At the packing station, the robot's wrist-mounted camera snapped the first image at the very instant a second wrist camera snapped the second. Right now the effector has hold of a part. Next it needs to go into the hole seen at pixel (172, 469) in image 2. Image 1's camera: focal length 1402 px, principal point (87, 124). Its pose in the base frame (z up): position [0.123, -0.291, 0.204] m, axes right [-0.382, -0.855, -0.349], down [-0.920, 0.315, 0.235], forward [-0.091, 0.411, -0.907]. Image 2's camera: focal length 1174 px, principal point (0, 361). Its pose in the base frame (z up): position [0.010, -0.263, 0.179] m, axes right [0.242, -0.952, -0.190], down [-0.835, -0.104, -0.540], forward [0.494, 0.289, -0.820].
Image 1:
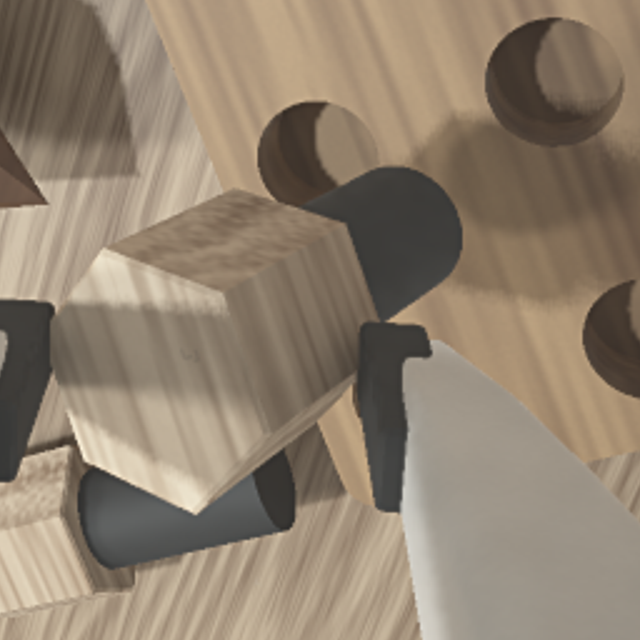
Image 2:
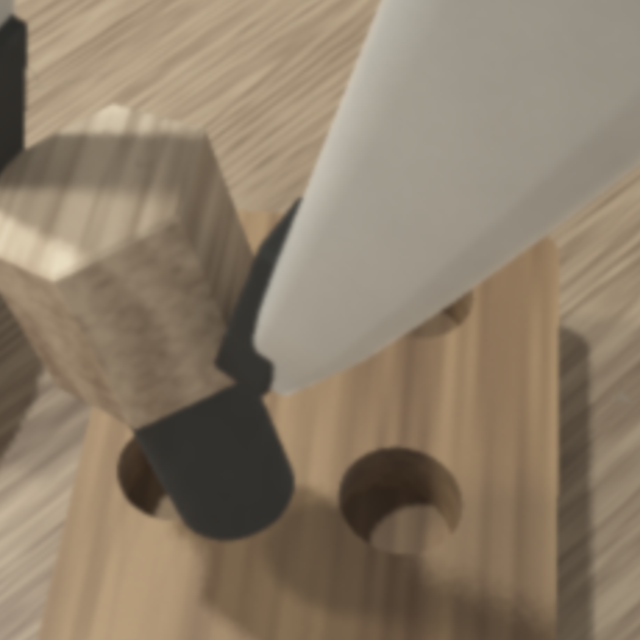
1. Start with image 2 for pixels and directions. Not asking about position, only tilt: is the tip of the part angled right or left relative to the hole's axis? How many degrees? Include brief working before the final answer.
Tip at (233, 488)
50 mm back along its center line: (102, 220)
If it were straight, that would be at (220, 259)
The difference has a component of 113.5 px left
At about 9.91 px/mm, that's 113.5 / 9.91 = 11.5 mm
Its tail end leans asin(11.5 / 50) = 13° that way, so its tip points right
So: right, 13°
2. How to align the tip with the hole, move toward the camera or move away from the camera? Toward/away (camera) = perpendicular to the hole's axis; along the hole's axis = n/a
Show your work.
Image 2: tip at (233, 488), hole at (172, 469)
Image 1: tip at (400, 229), hole at (317, 160)
Let g be the gap along the axis, d the offset away from image 2's camera, and s the offset to the right in image 2
s ≈ 8.2 mm
In image 2 it looks -3.7 mm out along the axis: 0.47 g + 0.88 d - 0.04 s = -3.7
In image 1 it looks 13.2 mm across the axis (right is positive): -0.95 d + 0.31 s = 13.2
Solving: g = 13.8 mm, d = -11.2 mm
So: away
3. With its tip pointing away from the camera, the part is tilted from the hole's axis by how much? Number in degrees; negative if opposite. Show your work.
If it were straight, the part would be seen about 27° from end-on
It's seen about 38° from end-on
Its tail end leans 38 - 27 = 11° away from the camera, so its tip points toward the camera
So: -11
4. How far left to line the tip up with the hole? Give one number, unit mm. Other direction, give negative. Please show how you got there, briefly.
Tip at (233, 488), hole at (172, 469)
Gap along the axis ≈ 14.2 mm
Pushed straight in, it lands at (236, 533)
Its miss has a component of 56.6 px right
Scale that way ≈ 6.92 px/mm
Offset = 56.6 / 6.92 = 8.2 mm
So: 8.2
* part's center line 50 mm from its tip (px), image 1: (177, 364)
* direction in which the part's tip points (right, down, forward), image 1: [0.60, -0.21, 0.77]
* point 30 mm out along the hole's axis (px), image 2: (156, 360)
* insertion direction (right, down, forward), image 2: [0.19, 0.54, 0.82]
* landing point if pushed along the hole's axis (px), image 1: (415, 197)
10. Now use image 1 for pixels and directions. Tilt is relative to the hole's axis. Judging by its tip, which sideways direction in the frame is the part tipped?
Right
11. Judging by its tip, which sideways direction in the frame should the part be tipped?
Left
